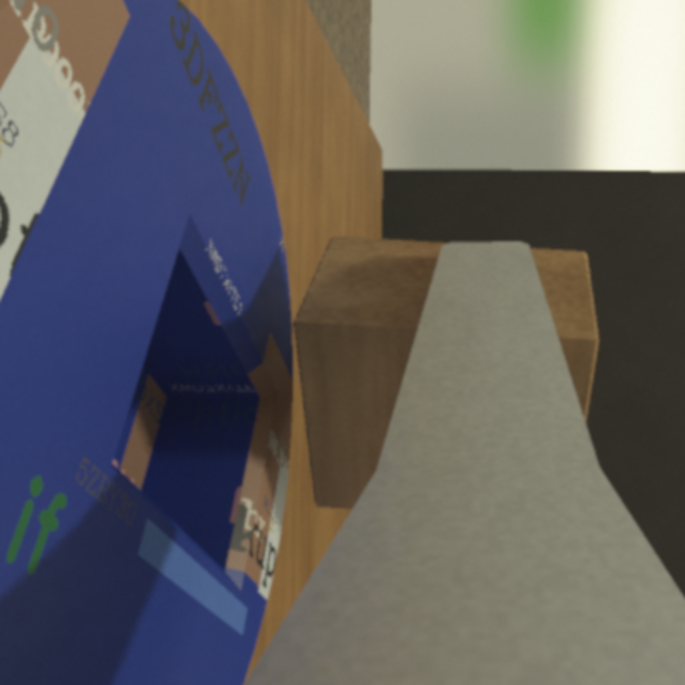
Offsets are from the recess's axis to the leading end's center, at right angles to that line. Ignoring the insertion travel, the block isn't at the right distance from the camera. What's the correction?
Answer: Bring it closer to the camera.
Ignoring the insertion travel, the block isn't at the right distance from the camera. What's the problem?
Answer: It's too far from the camera.
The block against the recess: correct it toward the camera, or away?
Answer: toward the camera
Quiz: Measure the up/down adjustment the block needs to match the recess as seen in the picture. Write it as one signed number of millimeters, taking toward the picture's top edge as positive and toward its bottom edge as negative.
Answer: -6.8 mm
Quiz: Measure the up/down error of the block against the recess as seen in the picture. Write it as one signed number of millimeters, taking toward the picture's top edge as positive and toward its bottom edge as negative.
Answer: +6.8 mm
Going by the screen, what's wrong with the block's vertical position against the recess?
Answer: It's high
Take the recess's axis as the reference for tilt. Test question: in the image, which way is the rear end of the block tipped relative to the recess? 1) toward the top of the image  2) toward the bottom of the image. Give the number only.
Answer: 2
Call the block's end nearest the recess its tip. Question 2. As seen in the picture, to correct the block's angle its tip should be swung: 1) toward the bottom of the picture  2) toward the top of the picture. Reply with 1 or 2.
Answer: 1
